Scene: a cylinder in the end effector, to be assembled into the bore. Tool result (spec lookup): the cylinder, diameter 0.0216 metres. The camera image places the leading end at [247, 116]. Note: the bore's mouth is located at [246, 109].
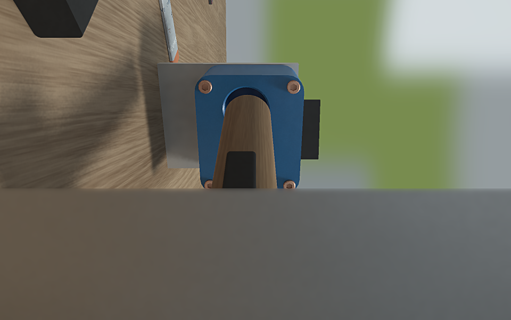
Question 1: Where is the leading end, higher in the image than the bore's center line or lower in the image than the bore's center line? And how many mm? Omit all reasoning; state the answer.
Lower, 1 mm
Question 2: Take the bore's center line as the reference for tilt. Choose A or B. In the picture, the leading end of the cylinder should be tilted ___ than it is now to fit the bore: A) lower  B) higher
A
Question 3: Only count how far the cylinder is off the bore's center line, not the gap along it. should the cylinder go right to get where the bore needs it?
no
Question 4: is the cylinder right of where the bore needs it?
yes
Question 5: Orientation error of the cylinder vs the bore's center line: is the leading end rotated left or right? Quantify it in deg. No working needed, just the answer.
0°
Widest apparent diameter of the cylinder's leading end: 46 px
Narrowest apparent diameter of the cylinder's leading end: 42 px
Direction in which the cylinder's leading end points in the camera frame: [0.00, -0.52, 0.86]
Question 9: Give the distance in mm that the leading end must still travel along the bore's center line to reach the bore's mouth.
Hard to tell when looking along the axis: probably 0 to 13 mm. A side view would settle it.
